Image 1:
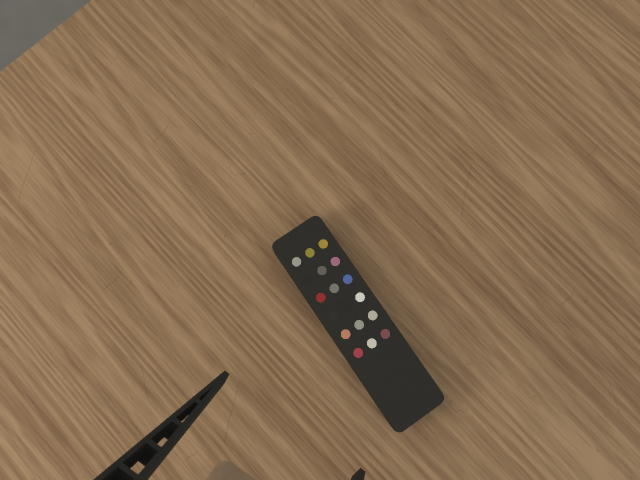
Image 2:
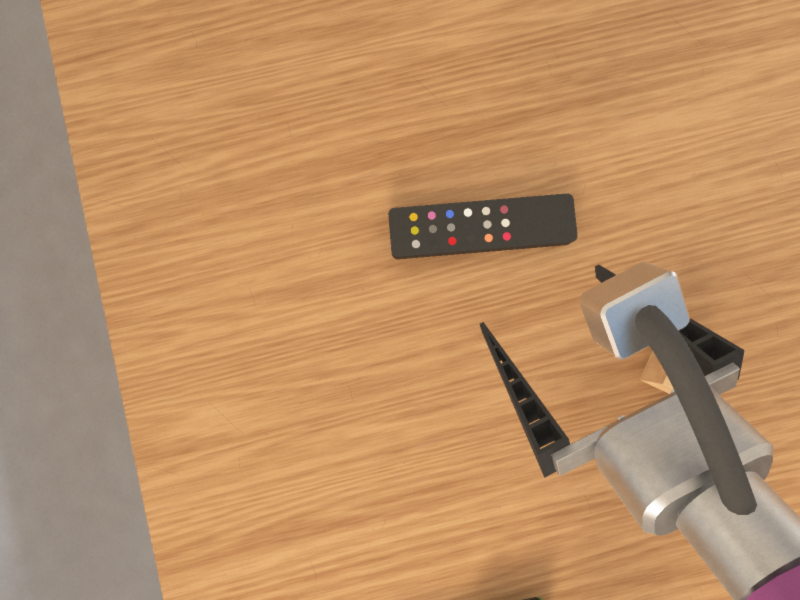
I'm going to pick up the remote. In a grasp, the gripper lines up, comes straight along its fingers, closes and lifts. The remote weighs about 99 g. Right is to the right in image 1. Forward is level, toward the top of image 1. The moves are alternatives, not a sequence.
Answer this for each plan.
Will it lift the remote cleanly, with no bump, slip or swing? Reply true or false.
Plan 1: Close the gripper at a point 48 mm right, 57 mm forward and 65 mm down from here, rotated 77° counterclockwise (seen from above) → true
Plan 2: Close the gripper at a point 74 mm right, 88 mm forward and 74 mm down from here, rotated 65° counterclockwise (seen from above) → false
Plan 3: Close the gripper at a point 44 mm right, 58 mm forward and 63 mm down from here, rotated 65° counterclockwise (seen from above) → true
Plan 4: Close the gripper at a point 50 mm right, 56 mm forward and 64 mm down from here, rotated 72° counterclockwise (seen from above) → true
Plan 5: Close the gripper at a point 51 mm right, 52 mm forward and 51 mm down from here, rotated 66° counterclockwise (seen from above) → false
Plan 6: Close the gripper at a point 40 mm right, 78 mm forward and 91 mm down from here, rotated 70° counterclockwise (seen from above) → false
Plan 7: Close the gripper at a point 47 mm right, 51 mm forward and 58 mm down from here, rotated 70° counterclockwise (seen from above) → true
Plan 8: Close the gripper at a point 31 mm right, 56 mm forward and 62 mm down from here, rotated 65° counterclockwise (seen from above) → true
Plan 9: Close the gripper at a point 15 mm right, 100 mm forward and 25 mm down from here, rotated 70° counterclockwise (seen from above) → false
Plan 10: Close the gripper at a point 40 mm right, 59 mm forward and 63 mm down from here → false
